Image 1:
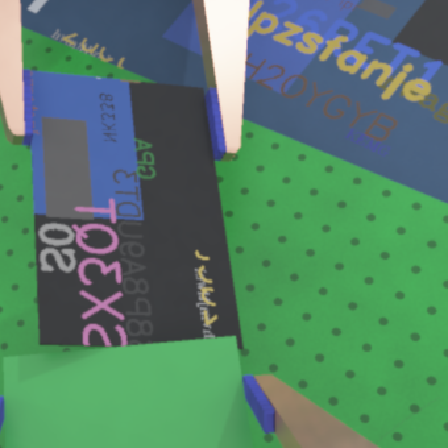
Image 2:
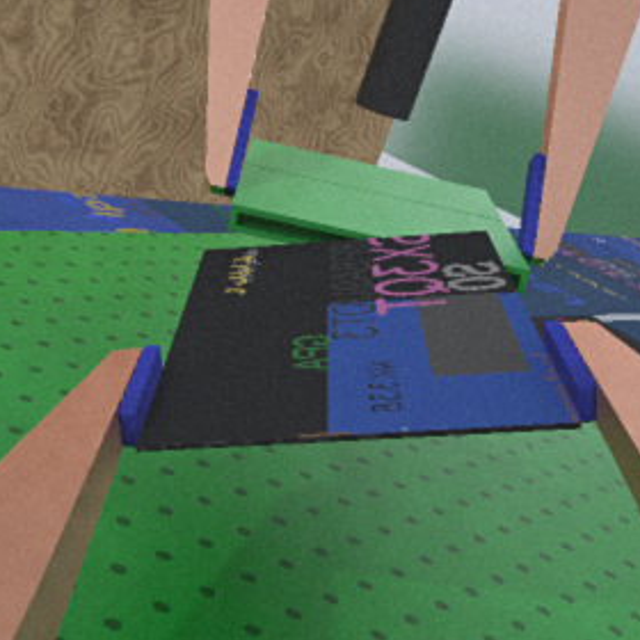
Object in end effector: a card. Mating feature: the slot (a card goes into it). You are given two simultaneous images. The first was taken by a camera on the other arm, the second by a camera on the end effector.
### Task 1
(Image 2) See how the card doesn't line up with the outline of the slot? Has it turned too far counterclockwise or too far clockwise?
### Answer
counterclockwise
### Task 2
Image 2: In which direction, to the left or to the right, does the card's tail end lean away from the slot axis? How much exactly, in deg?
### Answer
0°
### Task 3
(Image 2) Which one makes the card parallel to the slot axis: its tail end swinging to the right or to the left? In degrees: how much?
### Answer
0°
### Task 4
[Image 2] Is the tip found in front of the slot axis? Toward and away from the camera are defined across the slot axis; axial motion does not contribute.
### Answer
Yes
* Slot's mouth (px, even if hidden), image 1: x=117, y=350
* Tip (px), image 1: x=144, y=347
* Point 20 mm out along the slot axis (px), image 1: x=111, y=280
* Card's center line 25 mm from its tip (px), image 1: x=135, y=260
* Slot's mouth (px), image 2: x=378, y=250
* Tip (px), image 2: x=344, y=242
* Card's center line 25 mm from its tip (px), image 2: x=346, y=282
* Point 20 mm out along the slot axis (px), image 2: x=383, y=282
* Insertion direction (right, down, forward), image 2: [0.07, -0.32, 0.94]
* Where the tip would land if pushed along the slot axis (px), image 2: x=343, y=241
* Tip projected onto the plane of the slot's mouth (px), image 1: x=144, y=347
